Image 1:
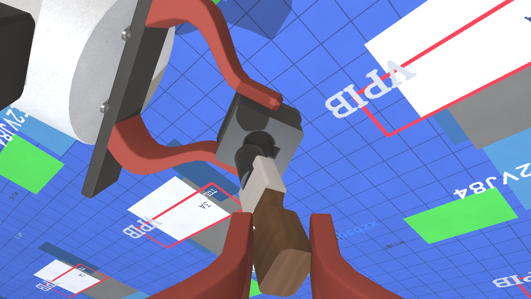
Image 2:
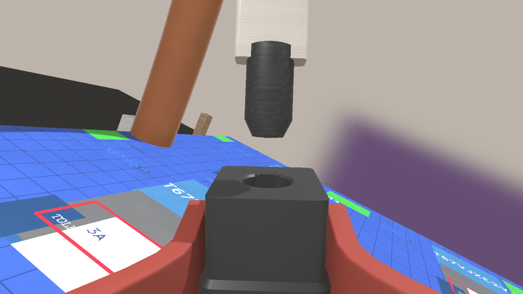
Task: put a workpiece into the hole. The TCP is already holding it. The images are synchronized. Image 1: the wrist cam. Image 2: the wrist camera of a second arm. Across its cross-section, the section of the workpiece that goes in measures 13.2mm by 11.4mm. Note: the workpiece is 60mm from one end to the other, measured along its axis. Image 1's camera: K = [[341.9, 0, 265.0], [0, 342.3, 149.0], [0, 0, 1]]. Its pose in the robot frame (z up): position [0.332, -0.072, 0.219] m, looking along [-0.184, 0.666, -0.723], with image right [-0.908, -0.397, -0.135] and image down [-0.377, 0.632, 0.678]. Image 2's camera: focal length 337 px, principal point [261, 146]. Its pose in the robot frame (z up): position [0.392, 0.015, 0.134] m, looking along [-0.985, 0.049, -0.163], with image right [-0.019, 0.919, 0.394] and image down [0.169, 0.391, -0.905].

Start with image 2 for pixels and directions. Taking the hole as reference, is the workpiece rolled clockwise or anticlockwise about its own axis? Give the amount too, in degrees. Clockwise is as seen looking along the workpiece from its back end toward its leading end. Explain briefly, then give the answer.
Across its leading end, its midline runs from [252, 136] to [283, 137]
Matched to the hole, that would run from [252, 136] to [283, 137]
So it's rolled about 0°
=> 0°
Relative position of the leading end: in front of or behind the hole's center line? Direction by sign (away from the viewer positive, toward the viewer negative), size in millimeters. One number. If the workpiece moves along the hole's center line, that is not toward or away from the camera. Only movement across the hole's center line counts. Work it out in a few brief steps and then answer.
Image 2: leading end at [267, 136], hole at [267, 180]
Image 1: leading end at [247, 152], hole at [259, 146]
Let g be the gap along the axis, d the offset away from image 2's camera, and s the offset to the right in image 2
s ≈ -0.2 mm
In image 2 it looks 10.3 mm out along the axis: 0.96 g + 0.26 d = 10.3
In image 1 it looks -4.5 mm across the axis (right is positive): 0.9 d - 0.43 s = -4.5
Solving: g = 12.1 mm, d = -5.1 mm
=> -5.1
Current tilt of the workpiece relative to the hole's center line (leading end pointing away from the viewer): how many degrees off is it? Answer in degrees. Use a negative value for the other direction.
-12
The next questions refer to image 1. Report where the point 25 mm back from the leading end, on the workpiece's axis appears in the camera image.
[259, 189]
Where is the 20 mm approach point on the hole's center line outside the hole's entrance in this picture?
[259, 166]
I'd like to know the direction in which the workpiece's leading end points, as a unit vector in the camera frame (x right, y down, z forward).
[-0.20, -0.47, 0.86]
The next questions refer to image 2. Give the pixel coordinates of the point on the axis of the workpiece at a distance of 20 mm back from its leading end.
[270, 53]
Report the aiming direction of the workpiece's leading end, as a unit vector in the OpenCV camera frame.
[-0.04, 1.00, -0.04]
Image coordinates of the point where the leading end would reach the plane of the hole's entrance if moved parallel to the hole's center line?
[266, 185]
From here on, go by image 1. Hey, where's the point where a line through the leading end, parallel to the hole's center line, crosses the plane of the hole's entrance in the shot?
[248, 141]
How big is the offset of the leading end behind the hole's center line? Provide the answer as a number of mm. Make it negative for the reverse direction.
-2.1
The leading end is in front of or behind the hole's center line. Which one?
In front
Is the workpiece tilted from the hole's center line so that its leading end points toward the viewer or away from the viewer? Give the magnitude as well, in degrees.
5° toward
